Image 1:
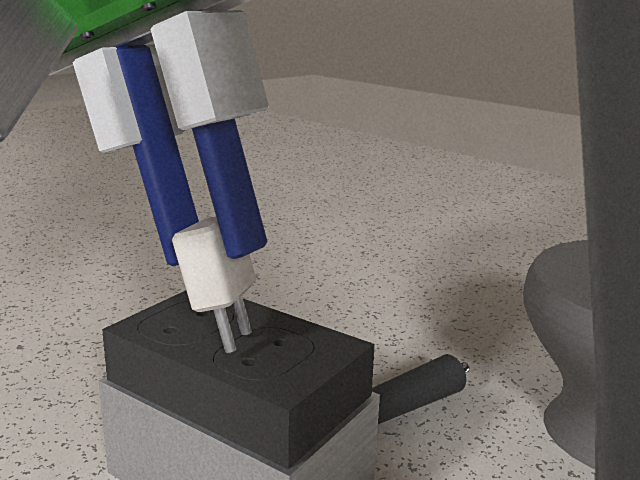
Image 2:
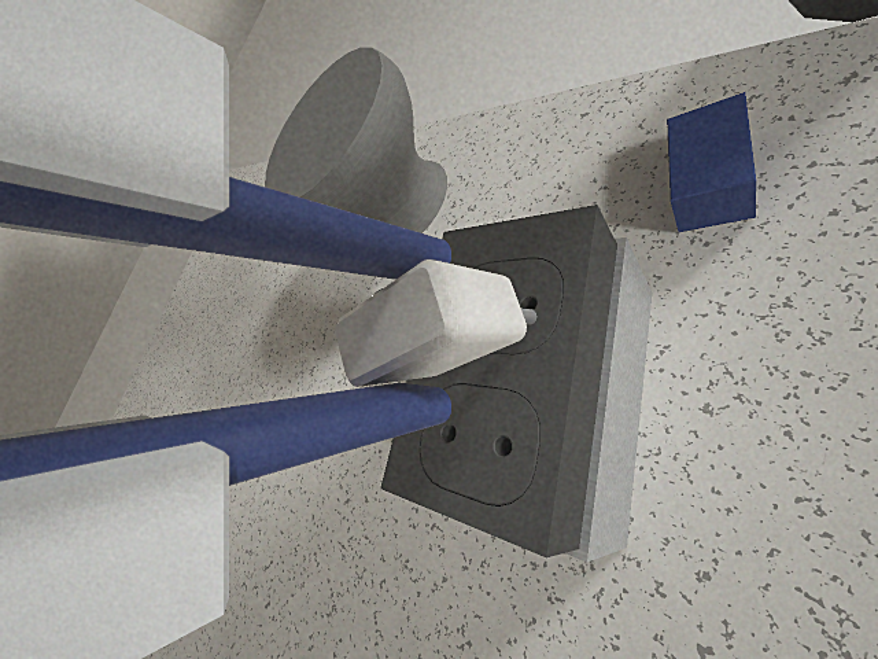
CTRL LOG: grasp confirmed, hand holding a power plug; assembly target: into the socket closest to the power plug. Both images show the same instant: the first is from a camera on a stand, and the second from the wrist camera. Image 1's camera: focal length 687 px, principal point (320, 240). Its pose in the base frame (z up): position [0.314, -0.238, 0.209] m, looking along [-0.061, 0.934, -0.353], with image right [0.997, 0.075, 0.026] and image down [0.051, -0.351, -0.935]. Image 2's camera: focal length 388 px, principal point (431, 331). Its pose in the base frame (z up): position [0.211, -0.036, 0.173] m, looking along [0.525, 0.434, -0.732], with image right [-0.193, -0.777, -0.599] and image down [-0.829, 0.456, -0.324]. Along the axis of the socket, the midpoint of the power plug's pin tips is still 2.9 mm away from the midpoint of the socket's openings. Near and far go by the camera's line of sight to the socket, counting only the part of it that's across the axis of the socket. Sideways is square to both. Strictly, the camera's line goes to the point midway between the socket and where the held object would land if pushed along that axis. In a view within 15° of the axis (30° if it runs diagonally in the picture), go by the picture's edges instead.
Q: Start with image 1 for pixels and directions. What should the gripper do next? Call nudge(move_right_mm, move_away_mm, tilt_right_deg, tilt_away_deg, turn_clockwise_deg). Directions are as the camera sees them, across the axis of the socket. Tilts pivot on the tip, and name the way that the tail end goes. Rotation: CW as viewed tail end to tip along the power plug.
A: nudge(9.8, -2.6, 14, -12, 23)
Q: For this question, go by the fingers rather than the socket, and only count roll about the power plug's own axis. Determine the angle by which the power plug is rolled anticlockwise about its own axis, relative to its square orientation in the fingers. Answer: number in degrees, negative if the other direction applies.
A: 22
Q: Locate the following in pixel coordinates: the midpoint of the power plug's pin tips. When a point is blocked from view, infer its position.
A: (239, 342)
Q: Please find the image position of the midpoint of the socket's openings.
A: (264, 351)
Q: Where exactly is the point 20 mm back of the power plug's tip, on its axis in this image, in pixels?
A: (225, 294)
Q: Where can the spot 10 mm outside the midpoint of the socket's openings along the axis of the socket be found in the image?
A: (264, 329)
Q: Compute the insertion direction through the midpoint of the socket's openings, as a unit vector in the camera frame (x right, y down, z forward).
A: [-0.03, 0.94, 0.35]
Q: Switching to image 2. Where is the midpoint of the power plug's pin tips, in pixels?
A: (503, 329)
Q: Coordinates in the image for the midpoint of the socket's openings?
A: (500, 304)
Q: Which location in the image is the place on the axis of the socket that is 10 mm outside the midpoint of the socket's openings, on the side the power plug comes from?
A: (484, 292)
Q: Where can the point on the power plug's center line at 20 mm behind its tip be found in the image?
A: (464, 329)
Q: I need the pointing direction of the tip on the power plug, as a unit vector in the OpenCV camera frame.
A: [0.64, 0.00, 0.77]
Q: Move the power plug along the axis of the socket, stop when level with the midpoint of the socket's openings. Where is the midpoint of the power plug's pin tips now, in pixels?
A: (507, 332)
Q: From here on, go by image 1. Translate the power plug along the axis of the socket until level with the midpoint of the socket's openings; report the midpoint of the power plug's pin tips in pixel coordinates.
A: (239, 349)
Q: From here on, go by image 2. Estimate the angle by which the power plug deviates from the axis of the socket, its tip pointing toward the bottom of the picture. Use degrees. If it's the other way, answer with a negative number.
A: -16
